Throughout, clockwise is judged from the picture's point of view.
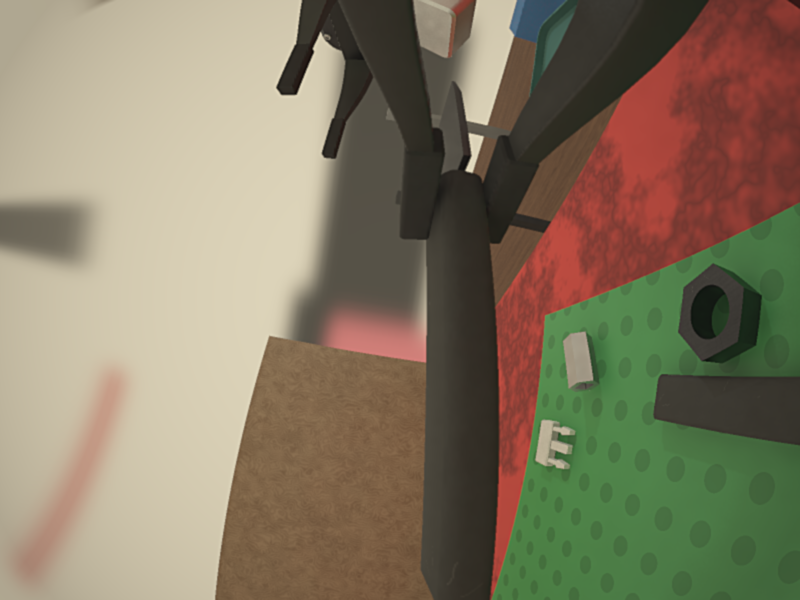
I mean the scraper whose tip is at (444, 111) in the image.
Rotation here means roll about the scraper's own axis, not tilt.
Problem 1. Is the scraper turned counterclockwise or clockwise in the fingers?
Clockwise
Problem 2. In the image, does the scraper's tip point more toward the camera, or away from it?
Away
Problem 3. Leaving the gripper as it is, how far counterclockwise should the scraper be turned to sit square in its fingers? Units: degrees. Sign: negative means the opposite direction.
4
